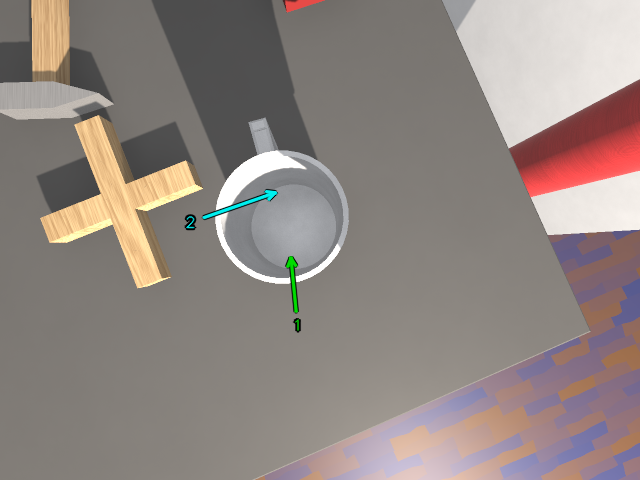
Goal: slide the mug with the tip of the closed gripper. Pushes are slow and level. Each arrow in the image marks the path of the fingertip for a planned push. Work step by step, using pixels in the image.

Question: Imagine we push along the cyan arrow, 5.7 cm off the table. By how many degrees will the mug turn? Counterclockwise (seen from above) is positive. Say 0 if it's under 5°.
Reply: Center of mass: (288, 216)
Path: (204, 217) to (275, 192)
Looking along the push, its line passes 1.9 cm left of the center of mass.
Pushing on the left turns it clockwise.
Answer: -35
